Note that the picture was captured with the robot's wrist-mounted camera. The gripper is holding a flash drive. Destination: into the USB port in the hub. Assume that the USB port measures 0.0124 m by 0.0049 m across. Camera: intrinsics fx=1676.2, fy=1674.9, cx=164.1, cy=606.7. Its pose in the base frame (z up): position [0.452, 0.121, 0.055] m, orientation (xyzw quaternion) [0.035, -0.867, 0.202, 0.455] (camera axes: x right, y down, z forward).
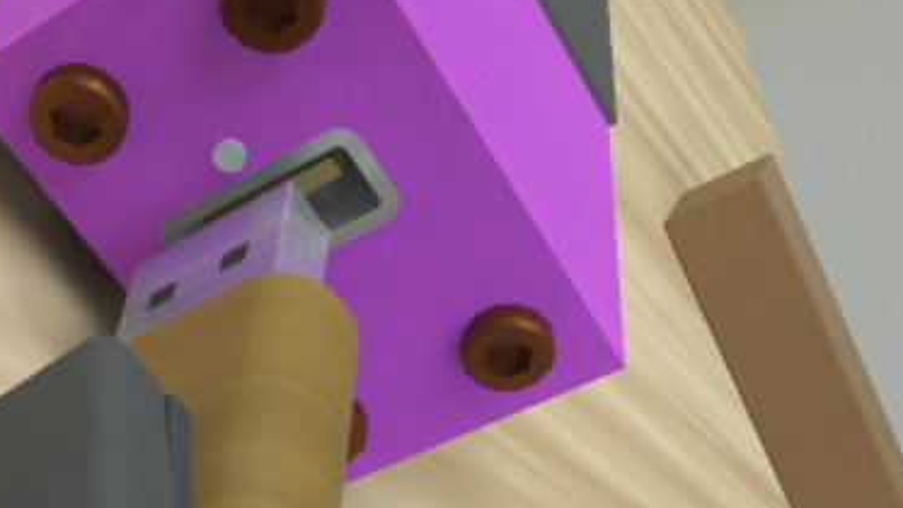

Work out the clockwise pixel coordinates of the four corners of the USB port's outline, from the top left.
(173, 232), (342, 142), (384, 204), (217, 289)

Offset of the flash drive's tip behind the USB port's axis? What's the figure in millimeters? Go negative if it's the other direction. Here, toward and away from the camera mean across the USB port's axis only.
1.5

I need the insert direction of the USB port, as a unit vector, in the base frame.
[-0.44, -0.90, 0.00]

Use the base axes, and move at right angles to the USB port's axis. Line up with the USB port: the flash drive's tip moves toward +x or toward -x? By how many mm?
0.5 mm -x

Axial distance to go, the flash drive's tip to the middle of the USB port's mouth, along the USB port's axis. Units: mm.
1.9 mm

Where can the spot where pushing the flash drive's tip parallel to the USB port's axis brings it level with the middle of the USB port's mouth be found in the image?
(234, 232)

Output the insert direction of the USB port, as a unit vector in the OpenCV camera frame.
[0.15, -0.71, 0.68]

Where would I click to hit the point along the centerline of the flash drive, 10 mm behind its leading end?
(210, 348)

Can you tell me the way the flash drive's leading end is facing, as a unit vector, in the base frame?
[-0.44, -0.90, 0.00]

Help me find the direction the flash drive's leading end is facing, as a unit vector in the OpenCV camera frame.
[0.15, -0.71, 0.68]

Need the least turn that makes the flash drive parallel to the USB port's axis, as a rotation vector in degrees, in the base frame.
[0, 0, 0]
